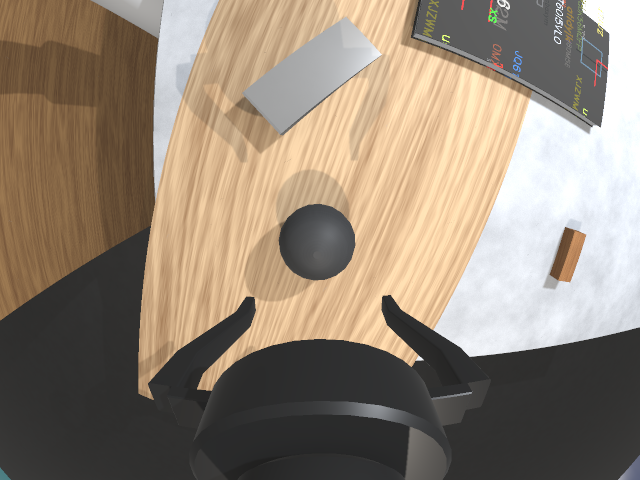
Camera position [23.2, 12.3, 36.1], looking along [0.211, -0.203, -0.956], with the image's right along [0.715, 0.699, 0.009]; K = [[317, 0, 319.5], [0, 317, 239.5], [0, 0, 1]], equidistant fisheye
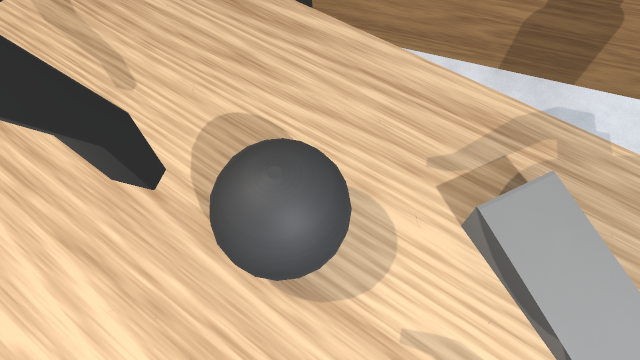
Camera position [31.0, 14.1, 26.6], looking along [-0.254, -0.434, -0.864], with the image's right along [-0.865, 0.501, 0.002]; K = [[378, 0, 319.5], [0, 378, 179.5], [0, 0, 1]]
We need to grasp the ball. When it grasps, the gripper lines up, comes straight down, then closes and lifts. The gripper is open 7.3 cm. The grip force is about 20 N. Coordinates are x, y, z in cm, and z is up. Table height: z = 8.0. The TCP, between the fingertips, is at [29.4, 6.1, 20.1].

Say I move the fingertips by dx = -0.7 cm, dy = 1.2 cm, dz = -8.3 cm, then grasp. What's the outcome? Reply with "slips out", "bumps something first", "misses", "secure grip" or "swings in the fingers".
secure grip
